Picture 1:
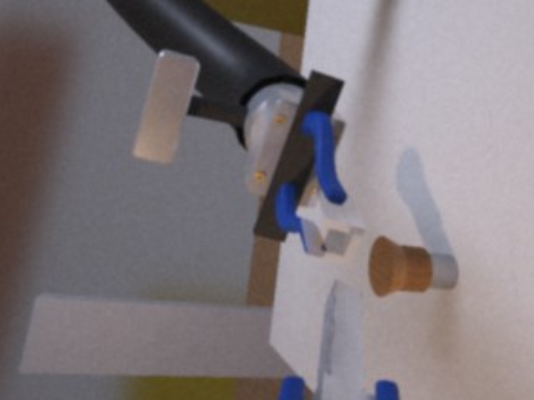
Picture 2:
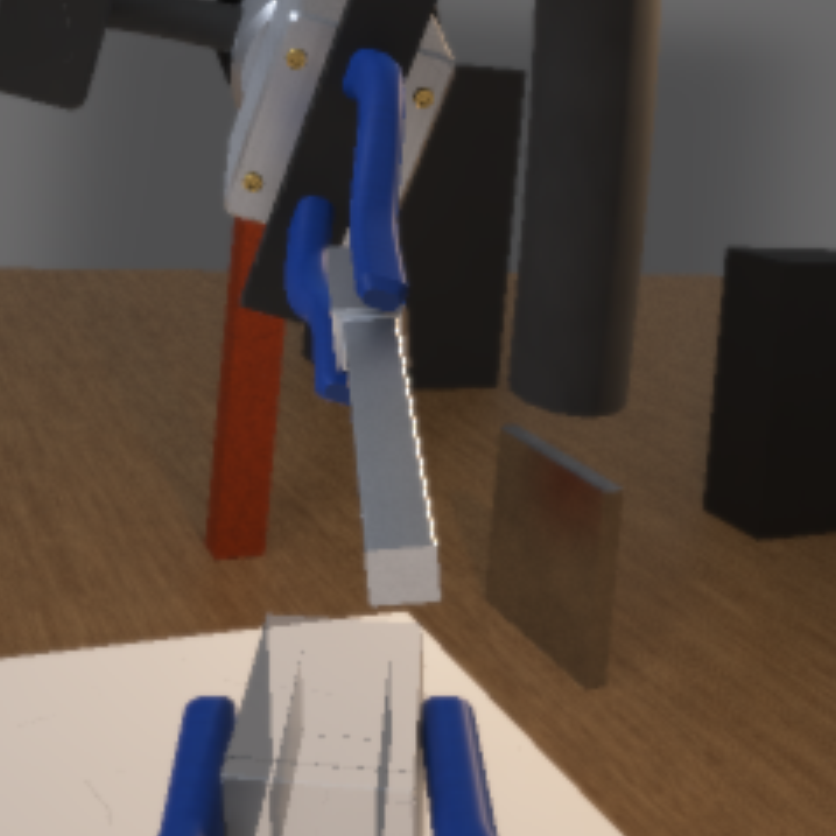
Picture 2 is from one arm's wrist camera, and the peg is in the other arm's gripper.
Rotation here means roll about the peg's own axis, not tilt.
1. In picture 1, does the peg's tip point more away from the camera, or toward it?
away
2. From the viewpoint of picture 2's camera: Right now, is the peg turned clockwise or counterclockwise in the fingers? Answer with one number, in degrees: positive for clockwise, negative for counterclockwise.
-23.6
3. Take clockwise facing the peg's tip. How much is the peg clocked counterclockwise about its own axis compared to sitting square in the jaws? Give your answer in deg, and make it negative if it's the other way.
23.6
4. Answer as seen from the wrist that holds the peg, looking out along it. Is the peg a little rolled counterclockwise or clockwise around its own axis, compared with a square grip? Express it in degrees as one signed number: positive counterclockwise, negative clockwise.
-23.6
